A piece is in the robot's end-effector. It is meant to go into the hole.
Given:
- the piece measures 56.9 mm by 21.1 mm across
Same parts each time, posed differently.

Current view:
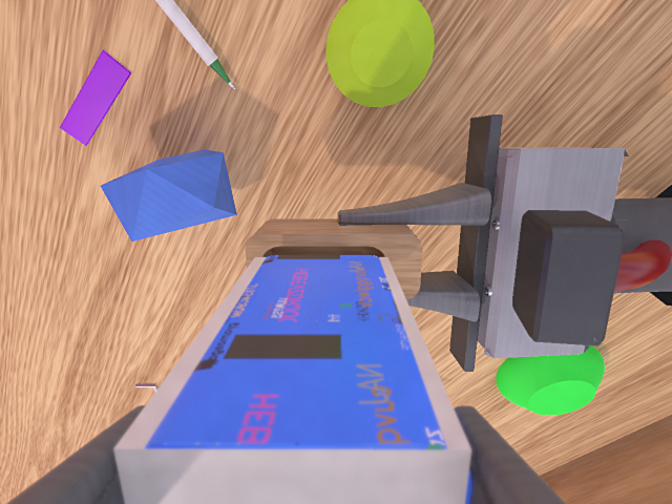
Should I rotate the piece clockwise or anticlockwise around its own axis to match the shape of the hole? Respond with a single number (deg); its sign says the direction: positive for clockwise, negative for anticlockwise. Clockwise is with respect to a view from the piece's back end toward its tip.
0
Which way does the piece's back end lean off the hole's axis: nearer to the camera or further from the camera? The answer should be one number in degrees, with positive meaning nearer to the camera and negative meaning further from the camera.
0
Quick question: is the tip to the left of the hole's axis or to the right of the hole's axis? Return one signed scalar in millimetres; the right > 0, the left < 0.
0.0
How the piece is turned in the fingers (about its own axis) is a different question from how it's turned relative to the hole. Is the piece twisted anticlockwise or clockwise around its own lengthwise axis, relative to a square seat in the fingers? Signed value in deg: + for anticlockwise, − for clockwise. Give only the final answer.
0
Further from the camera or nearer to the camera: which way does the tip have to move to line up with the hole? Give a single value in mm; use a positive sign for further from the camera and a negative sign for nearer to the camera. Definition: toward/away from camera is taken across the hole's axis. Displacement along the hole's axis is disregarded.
0.0
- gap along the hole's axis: 12.4 mm

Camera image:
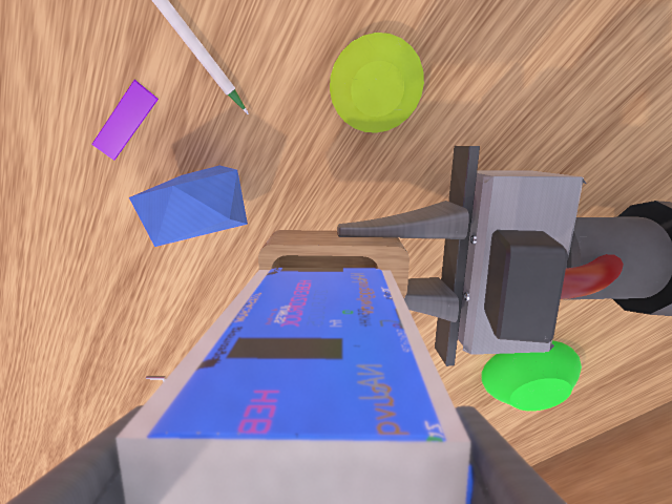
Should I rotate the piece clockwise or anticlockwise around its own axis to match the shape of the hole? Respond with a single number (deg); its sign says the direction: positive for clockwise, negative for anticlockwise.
1
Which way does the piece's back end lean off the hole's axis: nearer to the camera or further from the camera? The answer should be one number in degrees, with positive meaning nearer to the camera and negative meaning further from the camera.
4
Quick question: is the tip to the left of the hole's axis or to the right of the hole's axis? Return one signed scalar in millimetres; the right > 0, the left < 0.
1.1
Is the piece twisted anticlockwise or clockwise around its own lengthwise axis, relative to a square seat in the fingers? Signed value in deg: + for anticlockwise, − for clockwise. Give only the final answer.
0
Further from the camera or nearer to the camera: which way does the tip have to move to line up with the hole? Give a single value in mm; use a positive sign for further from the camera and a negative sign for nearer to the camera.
6.8
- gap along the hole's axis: 39.2 mm

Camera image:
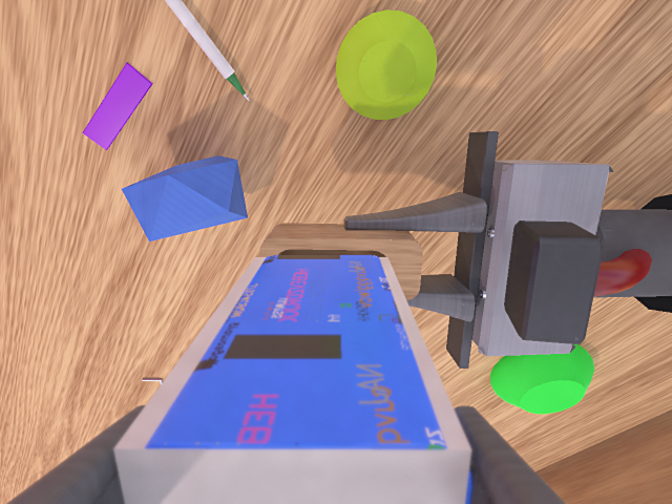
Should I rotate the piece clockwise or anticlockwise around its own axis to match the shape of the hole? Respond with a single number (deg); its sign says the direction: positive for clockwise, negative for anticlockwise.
1
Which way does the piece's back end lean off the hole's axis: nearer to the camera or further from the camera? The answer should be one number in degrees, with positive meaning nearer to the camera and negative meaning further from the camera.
0
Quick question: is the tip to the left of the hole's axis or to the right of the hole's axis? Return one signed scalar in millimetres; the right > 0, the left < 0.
-3.7
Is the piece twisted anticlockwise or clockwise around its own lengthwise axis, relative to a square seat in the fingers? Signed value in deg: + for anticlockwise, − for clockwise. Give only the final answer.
0
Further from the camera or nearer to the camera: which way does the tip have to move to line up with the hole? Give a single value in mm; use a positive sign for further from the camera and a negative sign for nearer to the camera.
5.2
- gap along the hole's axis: 25.8 mm
